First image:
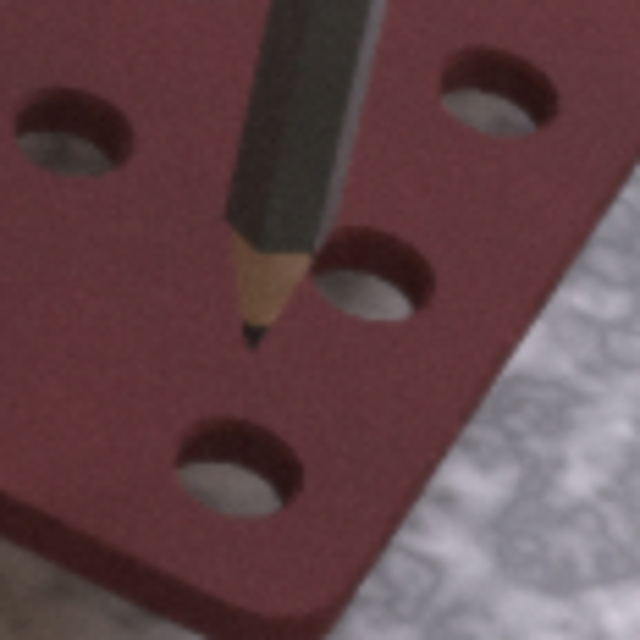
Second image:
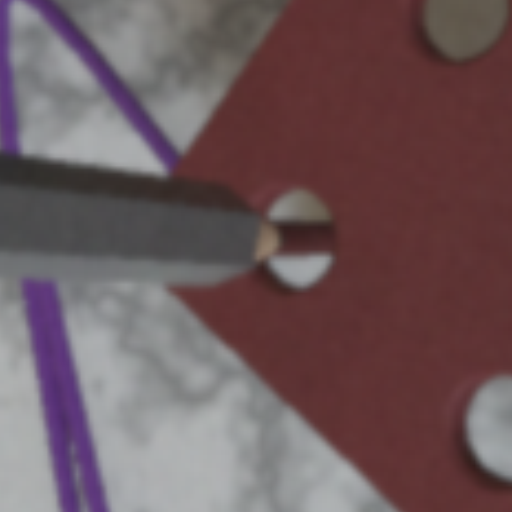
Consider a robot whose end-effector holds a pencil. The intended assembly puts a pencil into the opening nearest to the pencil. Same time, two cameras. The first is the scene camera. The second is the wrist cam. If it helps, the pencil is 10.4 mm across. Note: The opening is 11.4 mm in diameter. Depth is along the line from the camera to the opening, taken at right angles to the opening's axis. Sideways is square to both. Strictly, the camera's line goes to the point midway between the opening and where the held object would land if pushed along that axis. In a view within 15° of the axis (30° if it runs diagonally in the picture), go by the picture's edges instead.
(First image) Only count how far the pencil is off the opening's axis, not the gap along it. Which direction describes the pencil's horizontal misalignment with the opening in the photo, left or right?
Left
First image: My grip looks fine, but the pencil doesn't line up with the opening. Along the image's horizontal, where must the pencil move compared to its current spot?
To the right of it.
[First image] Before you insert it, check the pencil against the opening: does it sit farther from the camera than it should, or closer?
Farther
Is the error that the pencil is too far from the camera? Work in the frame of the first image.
Yes
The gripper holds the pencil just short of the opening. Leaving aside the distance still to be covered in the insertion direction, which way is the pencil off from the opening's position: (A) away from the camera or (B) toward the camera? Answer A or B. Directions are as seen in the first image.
A
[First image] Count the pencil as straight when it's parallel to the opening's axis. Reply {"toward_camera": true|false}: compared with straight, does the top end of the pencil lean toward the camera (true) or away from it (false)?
{"toward_camera": false}
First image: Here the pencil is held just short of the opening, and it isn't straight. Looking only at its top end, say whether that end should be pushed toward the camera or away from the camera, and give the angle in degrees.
Toward the camera, 2°
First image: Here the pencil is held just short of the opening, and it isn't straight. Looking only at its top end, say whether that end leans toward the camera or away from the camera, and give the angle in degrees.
Away from the camera, 2°
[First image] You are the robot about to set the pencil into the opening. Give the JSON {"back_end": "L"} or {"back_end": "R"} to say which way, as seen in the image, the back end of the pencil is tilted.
{"back_end": "L"}
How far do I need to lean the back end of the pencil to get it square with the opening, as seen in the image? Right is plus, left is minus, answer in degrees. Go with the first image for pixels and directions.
4°
